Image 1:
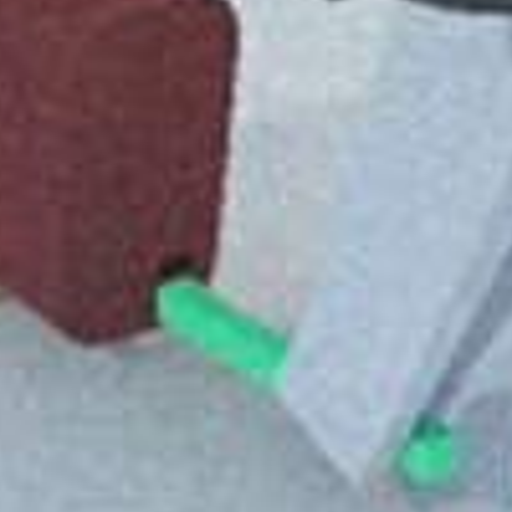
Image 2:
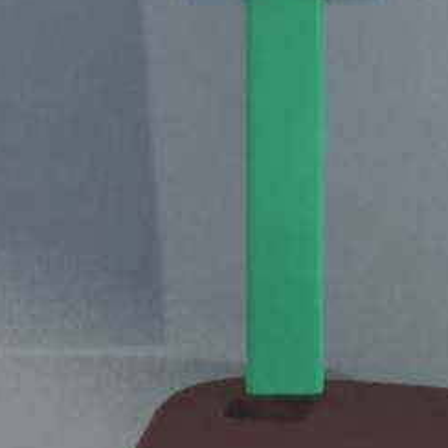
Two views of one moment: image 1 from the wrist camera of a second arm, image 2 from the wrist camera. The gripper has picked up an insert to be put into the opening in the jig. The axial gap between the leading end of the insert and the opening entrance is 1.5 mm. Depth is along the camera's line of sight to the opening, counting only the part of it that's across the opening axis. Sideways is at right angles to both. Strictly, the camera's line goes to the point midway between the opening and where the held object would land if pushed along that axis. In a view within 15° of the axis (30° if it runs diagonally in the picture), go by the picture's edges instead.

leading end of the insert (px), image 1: (173, 299)
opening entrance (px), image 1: (175, 276)
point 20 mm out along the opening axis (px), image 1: (246, 325)
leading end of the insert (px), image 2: (284, 380)
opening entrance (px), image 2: (267, 407)
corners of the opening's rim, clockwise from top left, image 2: (231, 391), (313, 397), (306, 423), (220, 417)
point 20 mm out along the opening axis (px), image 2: (276, 190)
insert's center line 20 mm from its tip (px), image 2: (284, 169)
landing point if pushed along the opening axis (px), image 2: (283, 396)
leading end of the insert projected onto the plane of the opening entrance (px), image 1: (168, 295)
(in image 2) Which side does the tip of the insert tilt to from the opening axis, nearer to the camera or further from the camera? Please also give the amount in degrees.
further, 2.3 degrees
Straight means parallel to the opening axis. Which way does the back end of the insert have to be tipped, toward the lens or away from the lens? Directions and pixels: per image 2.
Away from the lens
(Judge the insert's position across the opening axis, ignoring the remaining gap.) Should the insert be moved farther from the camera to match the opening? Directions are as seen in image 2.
No
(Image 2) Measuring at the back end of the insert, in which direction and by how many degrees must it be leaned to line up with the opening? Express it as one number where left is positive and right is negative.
-2.2°
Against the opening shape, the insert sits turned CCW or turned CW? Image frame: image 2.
CCW
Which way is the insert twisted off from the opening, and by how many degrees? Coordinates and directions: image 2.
Counterclockwise, 5.8°
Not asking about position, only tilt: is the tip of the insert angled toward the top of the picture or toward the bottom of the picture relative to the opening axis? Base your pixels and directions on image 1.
down
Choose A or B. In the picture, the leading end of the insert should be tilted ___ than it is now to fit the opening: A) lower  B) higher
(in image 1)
B
